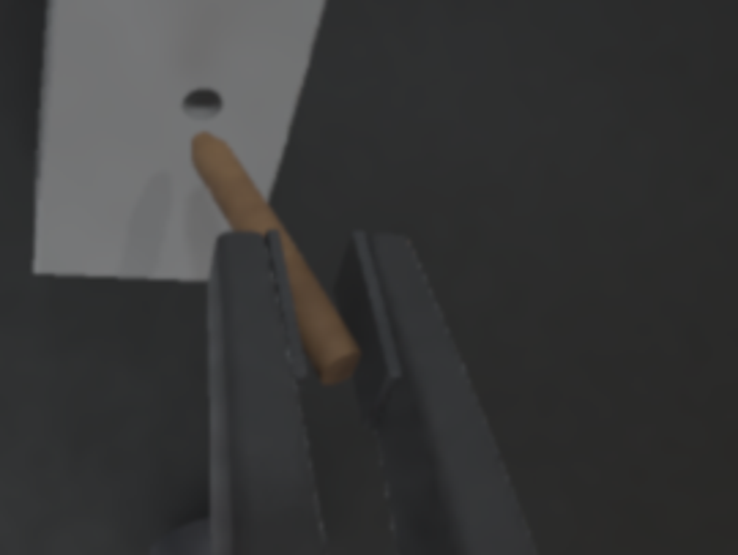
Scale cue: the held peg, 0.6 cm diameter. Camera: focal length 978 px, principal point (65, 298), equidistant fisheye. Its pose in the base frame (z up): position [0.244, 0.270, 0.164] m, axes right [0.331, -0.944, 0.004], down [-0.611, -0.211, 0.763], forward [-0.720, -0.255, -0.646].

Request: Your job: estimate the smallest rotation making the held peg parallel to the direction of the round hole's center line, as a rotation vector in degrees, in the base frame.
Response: [-17, -5, 0]

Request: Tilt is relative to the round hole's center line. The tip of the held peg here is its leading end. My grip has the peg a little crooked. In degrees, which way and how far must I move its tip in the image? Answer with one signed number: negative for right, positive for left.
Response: -17.6°

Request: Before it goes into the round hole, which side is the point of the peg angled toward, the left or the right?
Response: It's angled toward the left.

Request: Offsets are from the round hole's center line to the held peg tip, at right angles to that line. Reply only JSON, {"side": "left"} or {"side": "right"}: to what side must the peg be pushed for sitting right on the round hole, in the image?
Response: {"side": "right"}

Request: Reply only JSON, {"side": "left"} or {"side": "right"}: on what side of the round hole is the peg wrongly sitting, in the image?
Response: {"side": "left"}

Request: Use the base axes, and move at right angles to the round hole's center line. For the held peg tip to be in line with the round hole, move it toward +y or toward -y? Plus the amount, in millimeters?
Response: -y, 1.2 mm

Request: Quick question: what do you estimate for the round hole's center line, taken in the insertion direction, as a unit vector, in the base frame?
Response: [0.00, 0.00, -1.00]

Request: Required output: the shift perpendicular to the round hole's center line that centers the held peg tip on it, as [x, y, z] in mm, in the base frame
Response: [0.1, -1.2, 0.0]

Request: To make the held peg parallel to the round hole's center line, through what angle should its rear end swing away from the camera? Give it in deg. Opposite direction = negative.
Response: -4.8

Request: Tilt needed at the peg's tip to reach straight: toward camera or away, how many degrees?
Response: Away, 4.8°

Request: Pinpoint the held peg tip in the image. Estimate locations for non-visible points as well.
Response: (201, 140)

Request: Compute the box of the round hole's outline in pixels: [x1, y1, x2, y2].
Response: [181, 88, 222, 120]

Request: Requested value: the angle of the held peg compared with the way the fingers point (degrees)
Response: 18.2°

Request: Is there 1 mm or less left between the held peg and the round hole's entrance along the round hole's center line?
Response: No

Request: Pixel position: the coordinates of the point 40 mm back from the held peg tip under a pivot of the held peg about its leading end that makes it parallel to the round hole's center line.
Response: (233, 361)

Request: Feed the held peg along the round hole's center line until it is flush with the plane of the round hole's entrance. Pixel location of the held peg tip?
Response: (195, 103)
